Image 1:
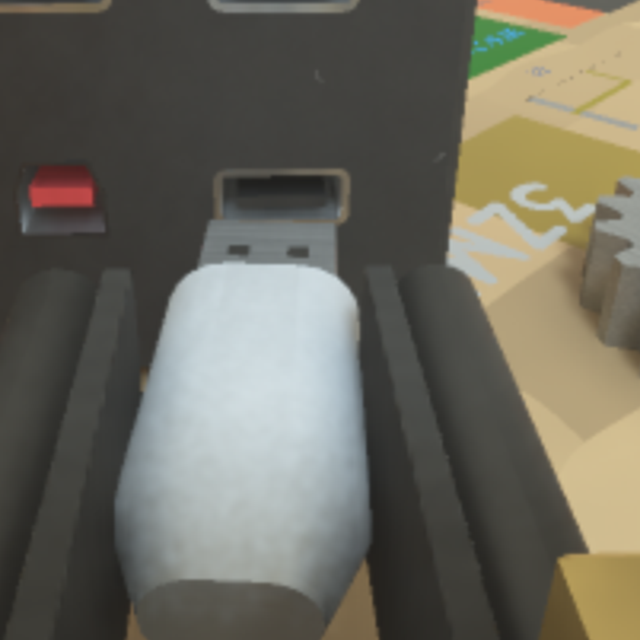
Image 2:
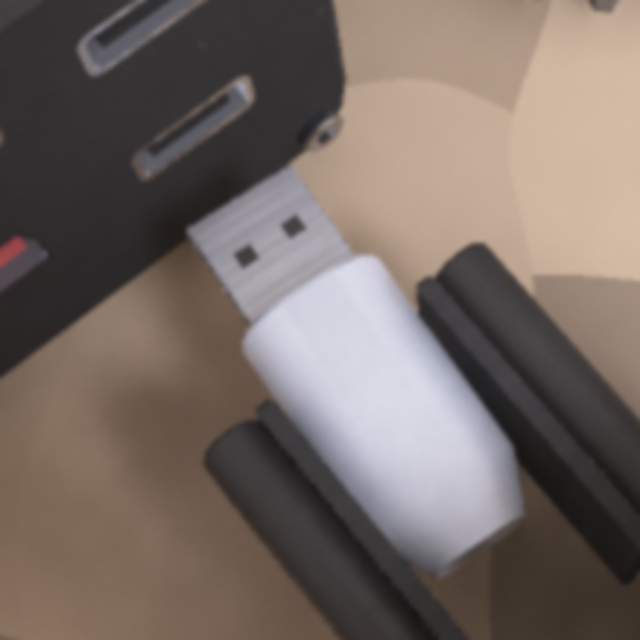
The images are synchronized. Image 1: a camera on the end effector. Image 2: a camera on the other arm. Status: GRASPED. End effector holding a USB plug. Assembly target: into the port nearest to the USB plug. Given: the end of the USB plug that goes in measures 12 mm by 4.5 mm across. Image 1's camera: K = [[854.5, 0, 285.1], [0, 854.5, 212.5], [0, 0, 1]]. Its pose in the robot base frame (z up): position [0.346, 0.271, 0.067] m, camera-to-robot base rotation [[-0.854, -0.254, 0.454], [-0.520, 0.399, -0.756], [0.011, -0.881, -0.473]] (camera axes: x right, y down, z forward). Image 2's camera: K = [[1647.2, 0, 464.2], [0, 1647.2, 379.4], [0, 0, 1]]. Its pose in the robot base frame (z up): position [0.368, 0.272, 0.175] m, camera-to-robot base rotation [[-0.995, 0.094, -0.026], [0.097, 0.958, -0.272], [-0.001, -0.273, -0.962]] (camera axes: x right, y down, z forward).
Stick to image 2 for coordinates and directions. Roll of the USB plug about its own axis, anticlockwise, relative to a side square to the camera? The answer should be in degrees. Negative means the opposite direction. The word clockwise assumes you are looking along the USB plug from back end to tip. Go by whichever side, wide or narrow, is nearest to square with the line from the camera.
-6
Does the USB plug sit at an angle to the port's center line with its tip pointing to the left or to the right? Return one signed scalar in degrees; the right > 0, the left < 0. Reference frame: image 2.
+5
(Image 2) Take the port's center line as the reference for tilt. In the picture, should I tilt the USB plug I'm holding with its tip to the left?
Yes
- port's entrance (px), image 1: (281, 197)
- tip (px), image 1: (271, 240)
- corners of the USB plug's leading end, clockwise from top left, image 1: (208, 218), (335, 222), (333, 262), (210, 258)
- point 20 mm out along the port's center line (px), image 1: (291, 305)
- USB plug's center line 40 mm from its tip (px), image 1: (231, 609)
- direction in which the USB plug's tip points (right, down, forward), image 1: [0.04, -0.47, 0.88]
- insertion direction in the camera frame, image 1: [-0.04, -0.47, 0.88]
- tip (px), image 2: (240, 204)
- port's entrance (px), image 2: (194, 128)
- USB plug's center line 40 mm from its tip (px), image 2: (475, 539)
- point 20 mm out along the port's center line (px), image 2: (319, 276)
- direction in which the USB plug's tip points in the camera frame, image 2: [-0.57, -0.79, 0.22]
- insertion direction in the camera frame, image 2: [-0.64, -0.74, 0.21]
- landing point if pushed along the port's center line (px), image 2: (183, 135)
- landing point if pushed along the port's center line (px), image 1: (269, 196)
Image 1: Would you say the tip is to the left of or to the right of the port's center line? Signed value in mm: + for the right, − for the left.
-1.3
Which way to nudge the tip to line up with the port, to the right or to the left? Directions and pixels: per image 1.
right
